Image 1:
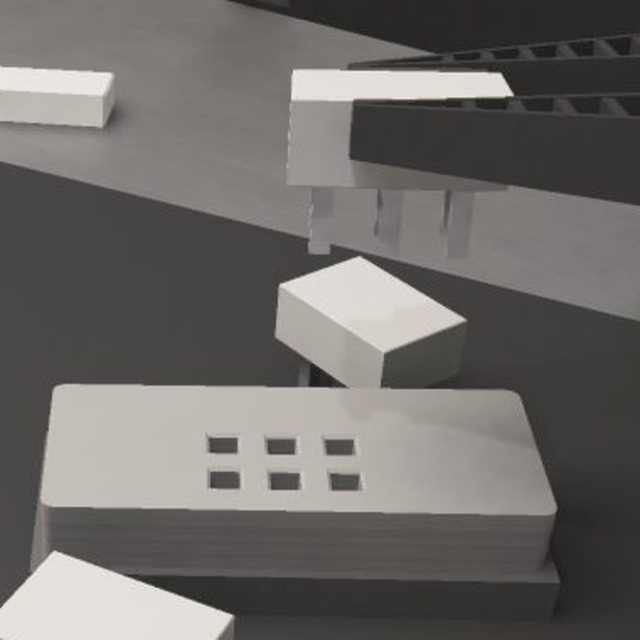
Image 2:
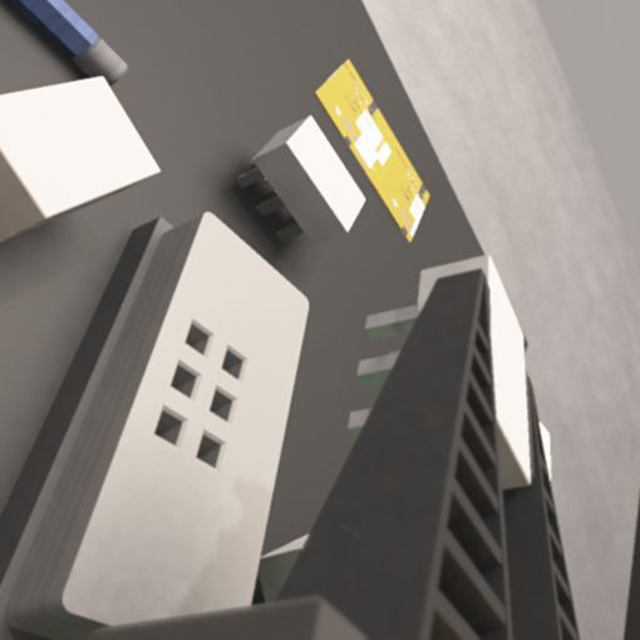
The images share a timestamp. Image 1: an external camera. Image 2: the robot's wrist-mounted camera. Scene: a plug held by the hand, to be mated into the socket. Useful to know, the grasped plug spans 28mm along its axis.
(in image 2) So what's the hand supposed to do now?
Swing the plug's tail end 6.9° toward the top of the picture and 8.0° toward the viewer, pivoting on its leading end. Twist it 4.8° anticlockwise, as seen from its tail end. Shift the plug 12 mm toward the top of the picture and 9 mm away from the viewer. Then guide it straight in.

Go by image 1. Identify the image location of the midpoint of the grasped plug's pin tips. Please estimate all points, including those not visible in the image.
(385, 243)

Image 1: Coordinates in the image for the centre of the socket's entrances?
(284, 461)

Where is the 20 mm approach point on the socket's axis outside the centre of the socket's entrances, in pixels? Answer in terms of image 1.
(291, 377)

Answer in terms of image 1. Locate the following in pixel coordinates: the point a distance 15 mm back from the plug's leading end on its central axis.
(393, 160)

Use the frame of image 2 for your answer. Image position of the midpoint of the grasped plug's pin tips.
(374, 392)

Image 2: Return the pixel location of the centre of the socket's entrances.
(205, 393)

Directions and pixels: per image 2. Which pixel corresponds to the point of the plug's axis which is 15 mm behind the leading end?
(445, 377)

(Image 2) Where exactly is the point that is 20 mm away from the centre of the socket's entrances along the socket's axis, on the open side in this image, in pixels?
(272, 368)

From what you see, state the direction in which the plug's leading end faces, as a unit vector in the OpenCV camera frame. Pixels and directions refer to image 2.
[-0.96, 0.22, 0.19]

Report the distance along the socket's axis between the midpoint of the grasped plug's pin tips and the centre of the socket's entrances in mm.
48 mm

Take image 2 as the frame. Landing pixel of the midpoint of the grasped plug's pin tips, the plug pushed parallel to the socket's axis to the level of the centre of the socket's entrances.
(191, 453)

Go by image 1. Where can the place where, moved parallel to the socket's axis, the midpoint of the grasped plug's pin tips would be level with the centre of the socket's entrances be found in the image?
(358, 459)

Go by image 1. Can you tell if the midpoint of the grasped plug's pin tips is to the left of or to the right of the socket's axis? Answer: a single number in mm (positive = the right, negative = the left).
+15

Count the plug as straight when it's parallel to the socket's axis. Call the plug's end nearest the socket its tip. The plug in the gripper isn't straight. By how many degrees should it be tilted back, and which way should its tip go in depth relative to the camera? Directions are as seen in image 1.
10.4°, tip away from the camera

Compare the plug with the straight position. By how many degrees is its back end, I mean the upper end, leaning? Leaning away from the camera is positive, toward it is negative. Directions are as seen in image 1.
+10.4°
